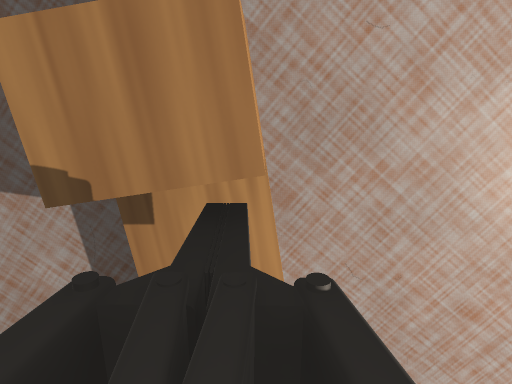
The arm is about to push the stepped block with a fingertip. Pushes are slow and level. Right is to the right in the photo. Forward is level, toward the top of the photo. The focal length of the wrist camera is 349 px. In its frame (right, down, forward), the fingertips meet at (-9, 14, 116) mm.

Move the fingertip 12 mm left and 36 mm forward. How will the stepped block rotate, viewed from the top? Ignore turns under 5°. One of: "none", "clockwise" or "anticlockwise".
anticlockwise

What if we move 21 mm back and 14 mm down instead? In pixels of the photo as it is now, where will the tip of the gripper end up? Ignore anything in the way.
(231, 267)
